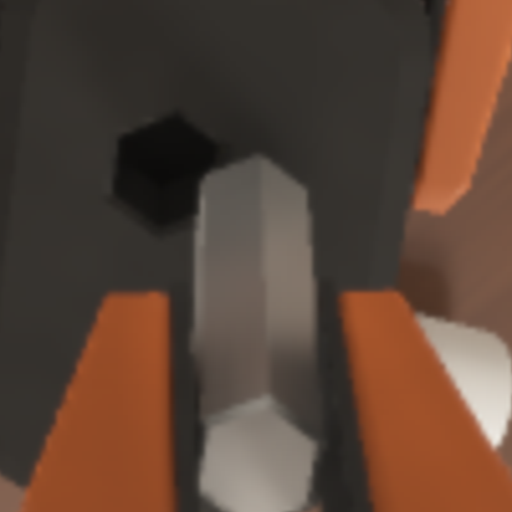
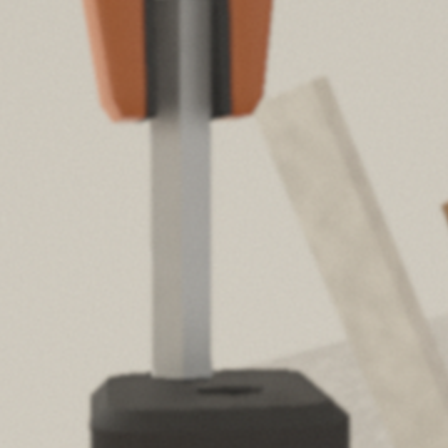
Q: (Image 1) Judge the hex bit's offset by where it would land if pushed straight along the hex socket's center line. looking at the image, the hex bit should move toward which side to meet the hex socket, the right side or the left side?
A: the left side

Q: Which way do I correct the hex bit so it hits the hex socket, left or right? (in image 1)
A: left

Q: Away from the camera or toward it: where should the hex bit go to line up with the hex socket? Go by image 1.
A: Toward it

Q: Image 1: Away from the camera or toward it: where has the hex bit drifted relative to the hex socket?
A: Away from it
